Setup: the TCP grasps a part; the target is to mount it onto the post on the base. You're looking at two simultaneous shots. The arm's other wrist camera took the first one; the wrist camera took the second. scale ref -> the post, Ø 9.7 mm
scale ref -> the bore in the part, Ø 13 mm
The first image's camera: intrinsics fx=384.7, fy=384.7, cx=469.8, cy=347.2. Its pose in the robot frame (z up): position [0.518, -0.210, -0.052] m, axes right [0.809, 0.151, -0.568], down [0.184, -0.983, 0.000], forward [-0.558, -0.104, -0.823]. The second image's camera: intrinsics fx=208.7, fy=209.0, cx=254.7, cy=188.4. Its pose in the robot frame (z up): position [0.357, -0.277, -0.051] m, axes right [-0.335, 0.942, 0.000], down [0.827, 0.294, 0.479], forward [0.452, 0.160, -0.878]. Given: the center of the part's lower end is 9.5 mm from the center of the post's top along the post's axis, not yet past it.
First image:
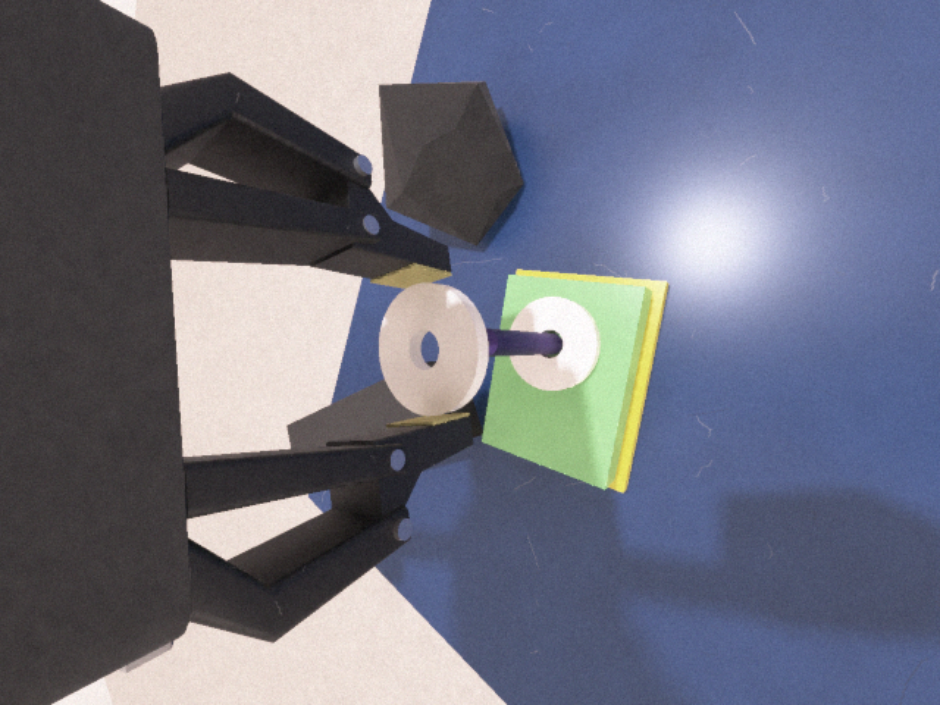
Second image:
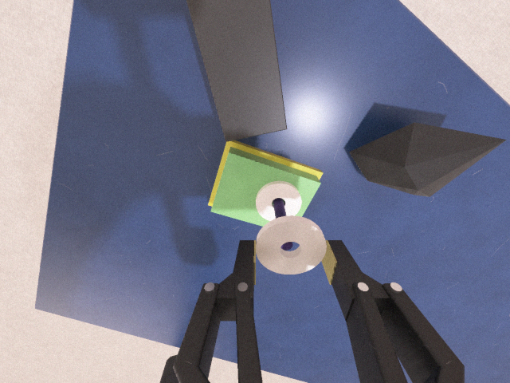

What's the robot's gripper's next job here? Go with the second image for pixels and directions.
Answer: Shift the part 2 mm to the left and 12 mm further from the camera. Then slide it straight on.
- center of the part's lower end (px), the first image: [435, 349]
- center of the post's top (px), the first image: [482, 342]
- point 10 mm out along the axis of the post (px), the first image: [464, 342]
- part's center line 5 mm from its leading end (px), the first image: [425, 349]
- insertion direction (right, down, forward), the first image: [0.57, 0.00, 0.82]
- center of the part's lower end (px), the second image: [289, 243]
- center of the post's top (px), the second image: [286, 247]
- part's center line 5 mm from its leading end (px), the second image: [290, 249]
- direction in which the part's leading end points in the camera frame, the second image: [0.04, -0.46, 0.89]
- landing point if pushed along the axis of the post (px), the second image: [287, 233]
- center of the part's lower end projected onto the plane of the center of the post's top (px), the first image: [452, 348]
